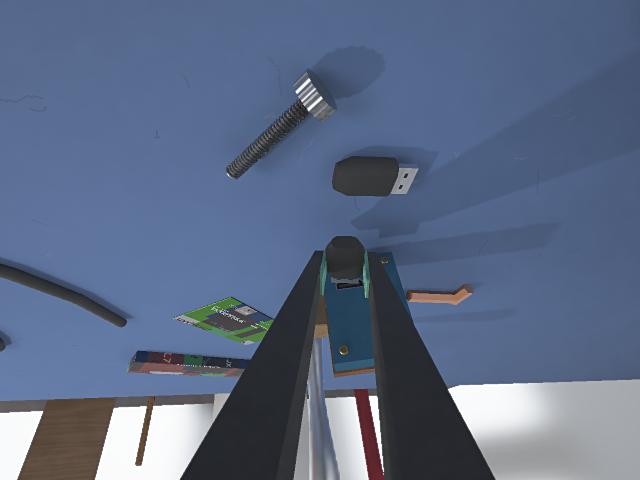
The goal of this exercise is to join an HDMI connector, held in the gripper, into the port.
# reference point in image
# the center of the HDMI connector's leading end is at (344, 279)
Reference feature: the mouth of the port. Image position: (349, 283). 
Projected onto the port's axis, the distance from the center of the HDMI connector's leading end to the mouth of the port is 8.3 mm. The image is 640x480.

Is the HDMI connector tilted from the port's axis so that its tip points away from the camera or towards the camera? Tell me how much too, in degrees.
0°
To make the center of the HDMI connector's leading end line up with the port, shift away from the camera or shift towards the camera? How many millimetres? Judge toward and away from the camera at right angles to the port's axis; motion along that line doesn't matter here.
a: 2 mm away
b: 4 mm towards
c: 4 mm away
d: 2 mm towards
a
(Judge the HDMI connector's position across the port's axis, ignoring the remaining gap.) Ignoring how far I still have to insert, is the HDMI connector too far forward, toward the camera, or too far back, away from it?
It's too far forward.
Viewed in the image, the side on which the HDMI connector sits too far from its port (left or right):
Left
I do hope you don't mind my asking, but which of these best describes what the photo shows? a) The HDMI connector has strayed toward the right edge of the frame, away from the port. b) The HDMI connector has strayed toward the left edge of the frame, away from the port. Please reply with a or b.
b
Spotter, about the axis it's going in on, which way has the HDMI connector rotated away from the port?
Clockwise
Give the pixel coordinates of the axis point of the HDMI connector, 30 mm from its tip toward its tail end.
(345, 246)
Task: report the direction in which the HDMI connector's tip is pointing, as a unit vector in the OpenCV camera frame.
[0.07, 0.58, 0.81]
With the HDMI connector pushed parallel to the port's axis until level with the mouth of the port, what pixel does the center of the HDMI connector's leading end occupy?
(345, 286)
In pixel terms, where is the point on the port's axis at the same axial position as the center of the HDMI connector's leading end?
(349, 276)
